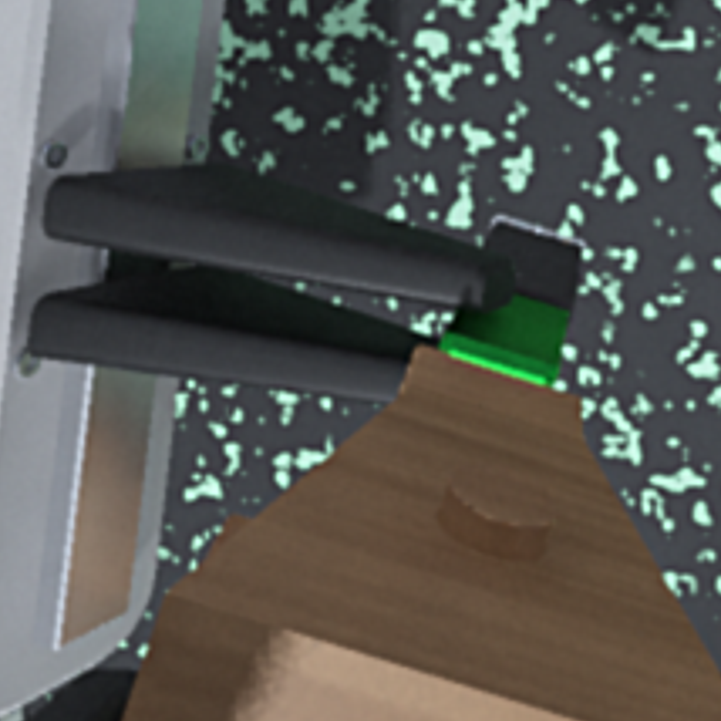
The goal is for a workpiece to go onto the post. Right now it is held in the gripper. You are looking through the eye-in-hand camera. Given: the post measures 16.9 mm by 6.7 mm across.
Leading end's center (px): (486, 413)
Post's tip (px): (494, 376)
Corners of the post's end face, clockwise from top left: (445, 341), (553, 374), (542, 411), (434, 378)
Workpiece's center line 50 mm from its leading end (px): (440, 668)
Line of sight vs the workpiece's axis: 23°
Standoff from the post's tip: 16 mm
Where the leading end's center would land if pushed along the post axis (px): (501, 365)
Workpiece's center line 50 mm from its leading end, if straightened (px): (407, 667)
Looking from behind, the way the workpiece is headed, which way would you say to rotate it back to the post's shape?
Counterclockwise.
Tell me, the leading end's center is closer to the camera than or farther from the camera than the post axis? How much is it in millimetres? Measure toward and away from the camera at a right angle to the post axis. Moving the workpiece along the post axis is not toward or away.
Closer, 2 mm
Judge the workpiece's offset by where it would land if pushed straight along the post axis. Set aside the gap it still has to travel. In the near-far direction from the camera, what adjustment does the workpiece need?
Move it farther from the camera.
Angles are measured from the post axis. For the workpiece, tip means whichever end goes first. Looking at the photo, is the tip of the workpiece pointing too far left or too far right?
It's pointing too far left.
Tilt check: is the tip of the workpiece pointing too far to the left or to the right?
left
